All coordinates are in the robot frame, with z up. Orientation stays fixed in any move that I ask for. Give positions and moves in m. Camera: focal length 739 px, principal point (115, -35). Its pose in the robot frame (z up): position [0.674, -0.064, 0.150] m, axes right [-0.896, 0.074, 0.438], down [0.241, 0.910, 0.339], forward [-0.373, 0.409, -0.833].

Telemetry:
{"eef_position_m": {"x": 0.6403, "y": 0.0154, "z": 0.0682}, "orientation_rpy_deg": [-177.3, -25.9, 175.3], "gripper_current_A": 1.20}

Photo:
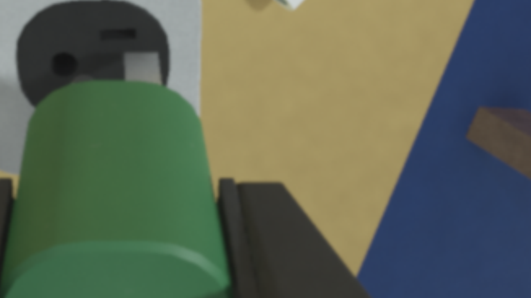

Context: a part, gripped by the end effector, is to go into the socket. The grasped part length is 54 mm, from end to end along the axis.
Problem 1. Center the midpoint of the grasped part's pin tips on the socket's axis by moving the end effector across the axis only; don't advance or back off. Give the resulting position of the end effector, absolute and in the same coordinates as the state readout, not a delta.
{"x": 0.6439, "y": 0.0136, "z": 0.0665}
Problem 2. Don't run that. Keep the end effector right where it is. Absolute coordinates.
{"x": 0.6403, "y": 0.0154, "z": 0.0682}
